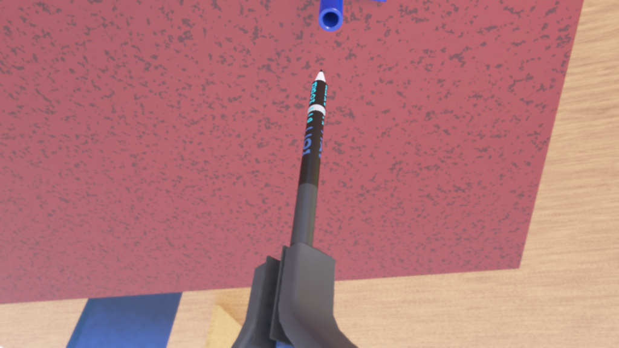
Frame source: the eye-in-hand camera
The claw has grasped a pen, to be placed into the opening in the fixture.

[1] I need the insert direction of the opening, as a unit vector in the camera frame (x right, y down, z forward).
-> [0.06, -0.75, 0.66]
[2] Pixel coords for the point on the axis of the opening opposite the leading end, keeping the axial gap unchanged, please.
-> [328, 62]
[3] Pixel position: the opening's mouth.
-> [330, 20]
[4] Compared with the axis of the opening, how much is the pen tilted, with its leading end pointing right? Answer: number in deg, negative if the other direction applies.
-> +1
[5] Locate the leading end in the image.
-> [321, 69]
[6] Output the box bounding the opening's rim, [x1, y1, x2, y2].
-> [322, 12, 338, 27]
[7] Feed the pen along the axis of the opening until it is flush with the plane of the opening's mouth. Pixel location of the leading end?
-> [324, 27]
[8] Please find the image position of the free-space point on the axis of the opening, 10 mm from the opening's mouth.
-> [330, 29]
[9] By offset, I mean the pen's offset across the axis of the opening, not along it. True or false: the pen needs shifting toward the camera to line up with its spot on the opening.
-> True
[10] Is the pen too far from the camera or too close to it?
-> Too far from the camera, by 4.2 mm.
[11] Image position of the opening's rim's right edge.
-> [338, 20]
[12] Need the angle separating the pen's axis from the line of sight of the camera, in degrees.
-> 34°
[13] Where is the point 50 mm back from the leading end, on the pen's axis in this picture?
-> [313, 141]
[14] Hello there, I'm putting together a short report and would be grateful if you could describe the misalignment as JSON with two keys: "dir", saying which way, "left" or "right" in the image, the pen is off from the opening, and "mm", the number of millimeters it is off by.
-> {"dir": "left", "mm": 3.1}
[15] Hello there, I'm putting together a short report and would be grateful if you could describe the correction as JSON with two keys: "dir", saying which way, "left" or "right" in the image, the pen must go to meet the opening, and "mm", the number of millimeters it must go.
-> {"dir": "right", "mm": 3.1}
